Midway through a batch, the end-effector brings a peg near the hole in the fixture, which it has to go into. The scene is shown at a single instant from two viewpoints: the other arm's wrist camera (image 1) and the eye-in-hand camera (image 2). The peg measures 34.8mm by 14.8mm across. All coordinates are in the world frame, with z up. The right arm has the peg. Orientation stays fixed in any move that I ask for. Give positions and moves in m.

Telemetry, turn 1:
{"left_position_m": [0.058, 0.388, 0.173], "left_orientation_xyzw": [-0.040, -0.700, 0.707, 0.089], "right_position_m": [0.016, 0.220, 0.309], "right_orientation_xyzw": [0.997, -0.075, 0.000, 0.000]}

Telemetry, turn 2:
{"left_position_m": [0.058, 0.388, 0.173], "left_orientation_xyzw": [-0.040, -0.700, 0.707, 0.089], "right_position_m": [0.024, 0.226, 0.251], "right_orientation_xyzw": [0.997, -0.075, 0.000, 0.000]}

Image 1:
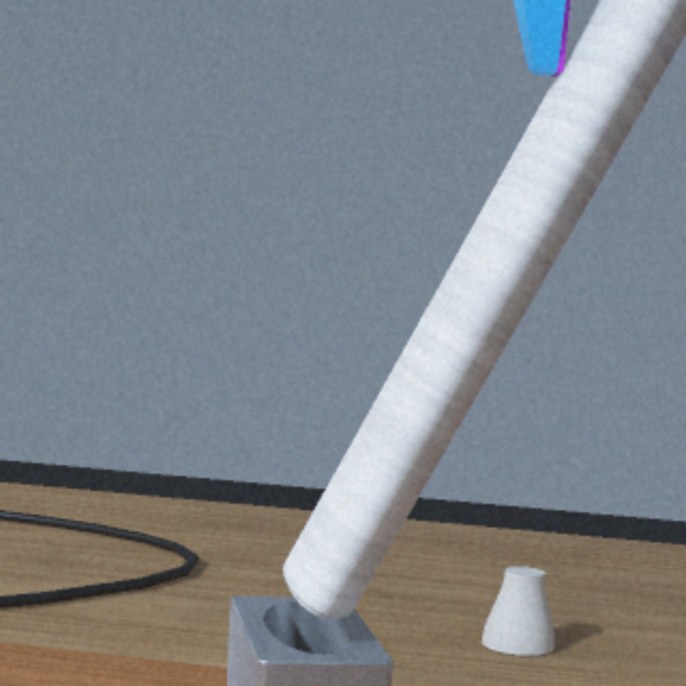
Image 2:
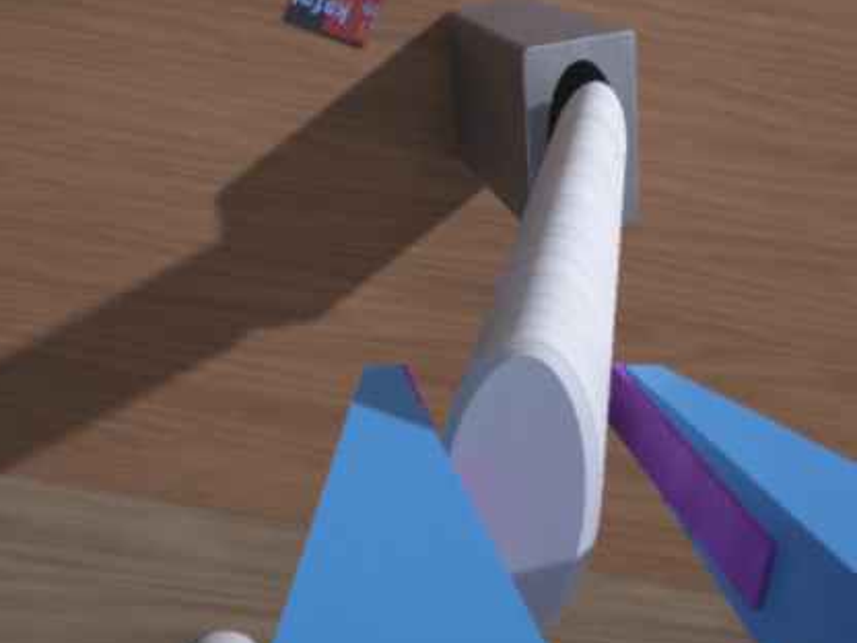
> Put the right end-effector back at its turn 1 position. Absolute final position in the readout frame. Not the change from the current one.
[0.016, 0.220, 0.309]
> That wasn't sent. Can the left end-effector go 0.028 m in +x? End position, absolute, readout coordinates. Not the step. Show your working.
Now at [0.058, 0.388, 0.173]
Move by [0.028, 0.000, 0.000]
x: 0.058 + 0.028 = 0.086
y: 0.388 + 0.000 = 0.388
z: 0.173 + 0.000 = 0.173
Final answer: [0.086, 0.388, 0.173]
